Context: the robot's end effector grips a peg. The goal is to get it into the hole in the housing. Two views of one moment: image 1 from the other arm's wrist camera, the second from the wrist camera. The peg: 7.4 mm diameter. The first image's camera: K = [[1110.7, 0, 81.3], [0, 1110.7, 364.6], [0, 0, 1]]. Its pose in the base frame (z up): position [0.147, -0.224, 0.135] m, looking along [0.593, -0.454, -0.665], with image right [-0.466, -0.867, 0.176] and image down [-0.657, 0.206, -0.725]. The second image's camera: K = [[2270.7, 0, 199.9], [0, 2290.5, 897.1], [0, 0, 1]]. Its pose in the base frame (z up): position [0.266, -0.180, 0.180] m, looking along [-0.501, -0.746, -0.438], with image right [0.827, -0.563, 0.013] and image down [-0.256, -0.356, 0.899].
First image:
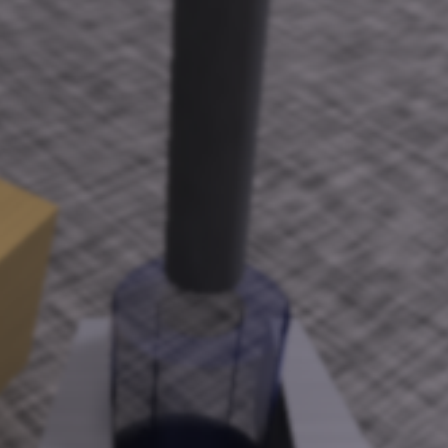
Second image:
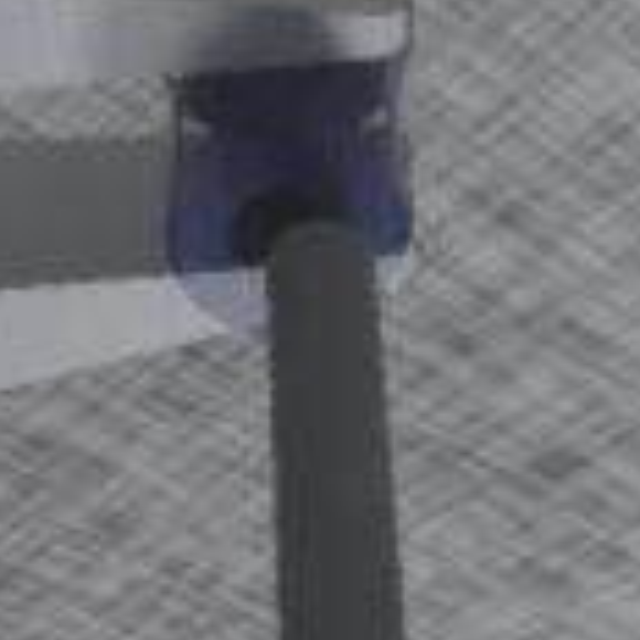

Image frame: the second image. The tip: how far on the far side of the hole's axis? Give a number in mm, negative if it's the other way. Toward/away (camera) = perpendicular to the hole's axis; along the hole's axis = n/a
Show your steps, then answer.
The second image: tip at [320, 266], hole at [286, 240]
The first image: tip at [204, 269], hole at [200, 307]
Let g be the gap along the axis, d the offset away from the second image's camera, and s the offset to the right in the second image
s ≈ 2.2 mm
In the second image it looks 1.7 mm out along the axis: 0.61 g + 0.79 d - 0.01 s = 1.7
In the first image it looks 0.0 mm across the axis (right is positive): 1.0 d - 0.09 s = 0.0
Solving: g = 2.6 mm, d = 0.2 mm
=> +0.2
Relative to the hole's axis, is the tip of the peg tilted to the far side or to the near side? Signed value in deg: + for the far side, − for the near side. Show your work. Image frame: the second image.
If it were straight, the peg would be seen about 39° from end-on
It's seen about 37° from end-on
Its tail end leans 39 - 37 = 2° to the near side, so its tip points to the far side
=> +2
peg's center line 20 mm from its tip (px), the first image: [217, 66]
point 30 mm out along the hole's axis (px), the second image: [293, 567]
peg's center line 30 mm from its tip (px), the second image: [339, 592]
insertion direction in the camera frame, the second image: [0.01, -0.81, 0.59]
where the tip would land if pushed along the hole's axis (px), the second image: [319, 241]
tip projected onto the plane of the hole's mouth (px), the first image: [202, 292]
